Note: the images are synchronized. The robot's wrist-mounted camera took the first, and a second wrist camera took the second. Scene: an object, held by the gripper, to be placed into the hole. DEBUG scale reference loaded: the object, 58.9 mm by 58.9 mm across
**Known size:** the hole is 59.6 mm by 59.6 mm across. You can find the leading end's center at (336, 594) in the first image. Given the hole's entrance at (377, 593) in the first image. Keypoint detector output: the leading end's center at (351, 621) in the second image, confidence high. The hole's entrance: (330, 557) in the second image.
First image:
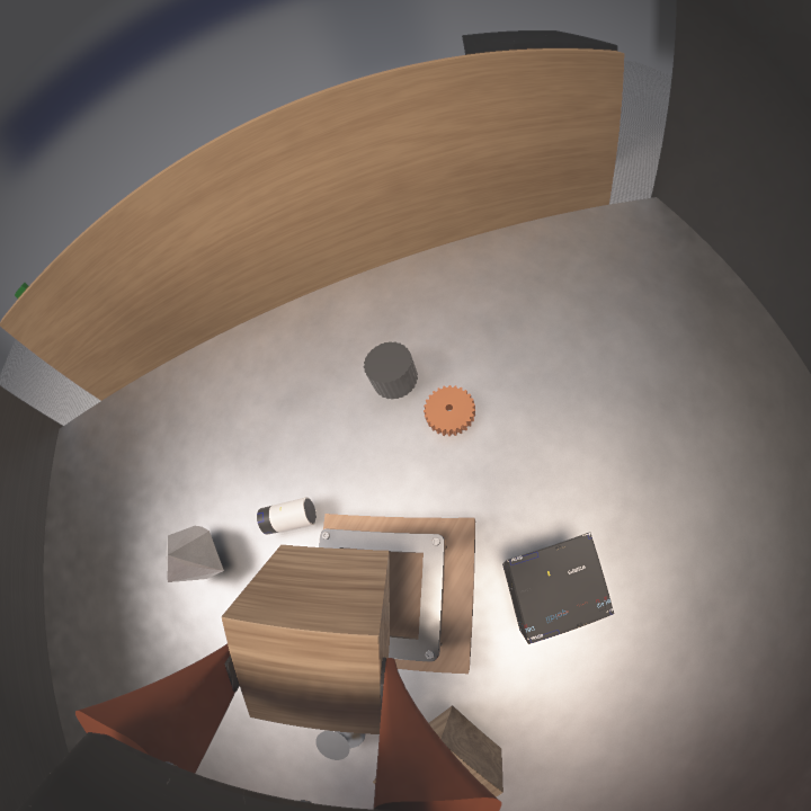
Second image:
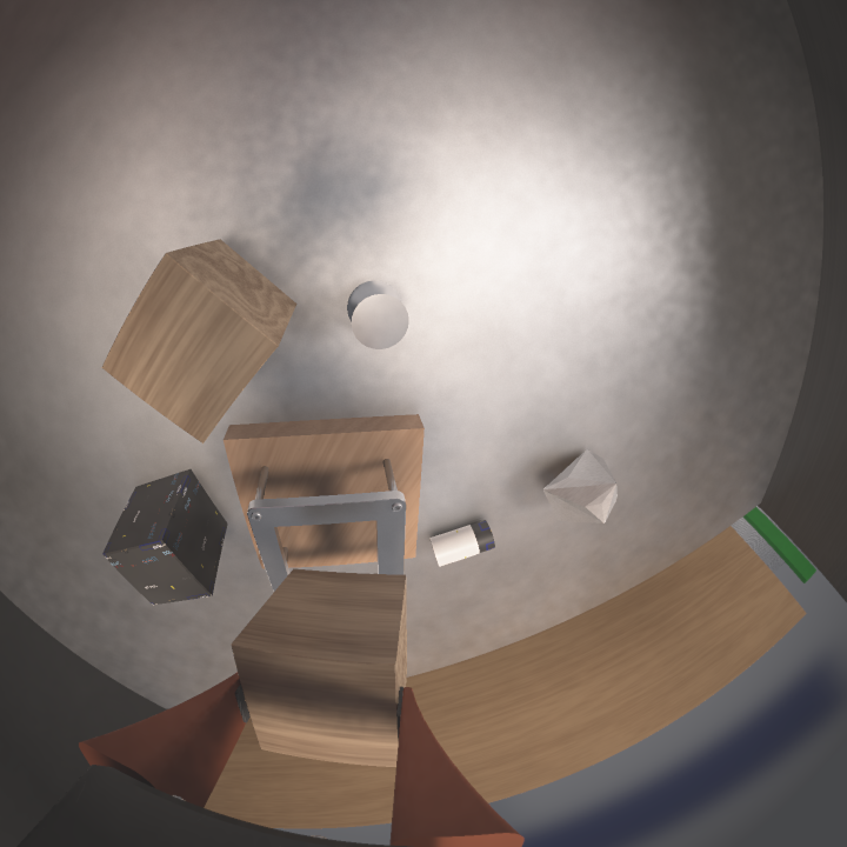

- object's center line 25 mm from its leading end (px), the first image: (328, 618)
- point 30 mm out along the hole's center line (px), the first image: (362, 594)
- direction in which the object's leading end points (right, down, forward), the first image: [0.00, -0.03, 1.00]
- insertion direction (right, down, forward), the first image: [0.21, 0.45, 0.87]
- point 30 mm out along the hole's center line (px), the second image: (332, 597)
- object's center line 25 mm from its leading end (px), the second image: (342, 646)
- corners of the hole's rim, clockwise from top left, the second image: (273, 526), (377, 520), (379, 581), (291, 587)
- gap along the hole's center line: 47.6 mm
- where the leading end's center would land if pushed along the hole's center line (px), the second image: (345, 555)
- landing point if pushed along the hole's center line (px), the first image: (363, 593)
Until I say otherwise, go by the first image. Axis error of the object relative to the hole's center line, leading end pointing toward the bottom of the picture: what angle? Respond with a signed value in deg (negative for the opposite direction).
-30
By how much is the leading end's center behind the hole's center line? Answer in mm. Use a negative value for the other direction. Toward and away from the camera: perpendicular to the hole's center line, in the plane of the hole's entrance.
9.3
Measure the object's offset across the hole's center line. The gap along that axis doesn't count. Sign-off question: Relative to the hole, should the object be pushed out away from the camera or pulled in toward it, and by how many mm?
In toward the camera, 9.3 mm
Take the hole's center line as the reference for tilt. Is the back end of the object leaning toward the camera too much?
Yes
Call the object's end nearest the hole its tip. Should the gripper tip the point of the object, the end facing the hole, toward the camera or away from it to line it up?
Toward the camera
